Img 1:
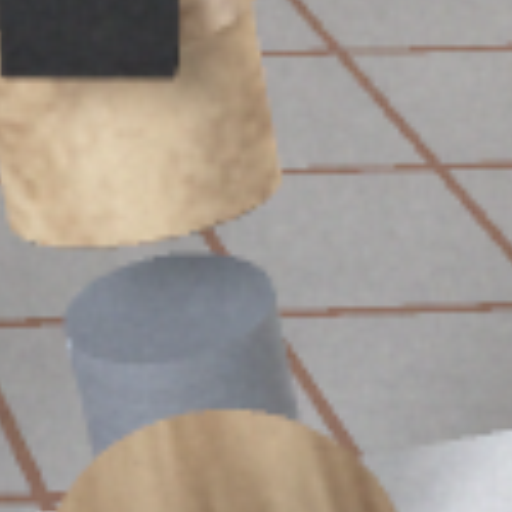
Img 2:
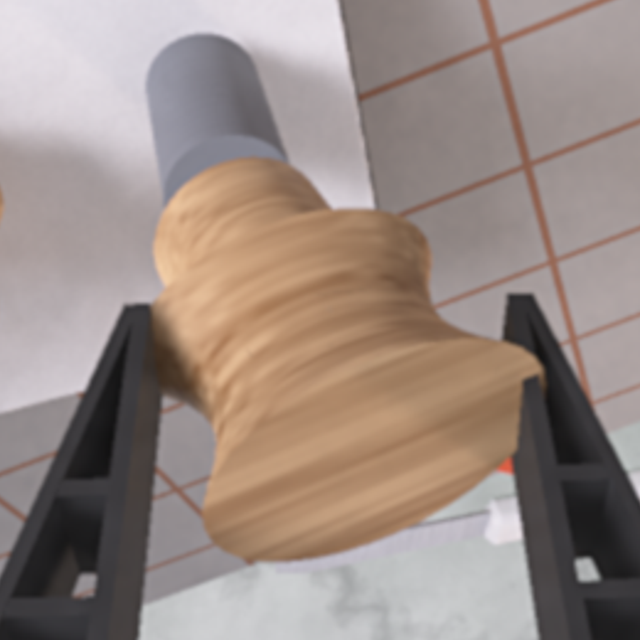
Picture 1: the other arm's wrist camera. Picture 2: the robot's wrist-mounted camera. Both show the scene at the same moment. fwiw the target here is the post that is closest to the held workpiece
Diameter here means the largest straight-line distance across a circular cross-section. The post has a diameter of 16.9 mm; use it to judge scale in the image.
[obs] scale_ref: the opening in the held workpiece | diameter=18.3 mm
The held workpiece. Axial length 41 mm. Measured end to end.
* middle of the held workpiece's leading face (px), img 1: x=144, y=202
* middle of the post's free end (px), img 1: x=167, y=307
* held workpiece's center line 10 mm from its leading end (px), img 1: x=121, y=82
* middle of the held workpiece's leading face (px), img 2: x=240, y=236
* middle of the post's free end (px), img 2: x=230, y=195
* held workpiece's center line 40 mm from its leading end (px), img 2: x=376, y=445
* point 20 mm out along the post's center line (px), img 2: x=252, y=283
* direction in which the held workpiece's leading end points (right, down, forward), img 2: [-0.39, -0.50, 0.77]
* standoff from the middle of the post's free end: 0.99 cm
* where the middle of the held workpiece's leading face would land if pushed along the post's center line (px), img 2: x=230, y=194
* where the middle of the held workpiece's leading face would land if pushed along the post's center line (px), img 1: x=167, y=307
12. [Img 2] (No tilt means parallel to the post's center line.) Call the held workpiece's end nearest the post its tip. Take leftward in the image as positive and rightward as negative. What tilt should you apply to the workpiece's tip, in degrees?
-11°
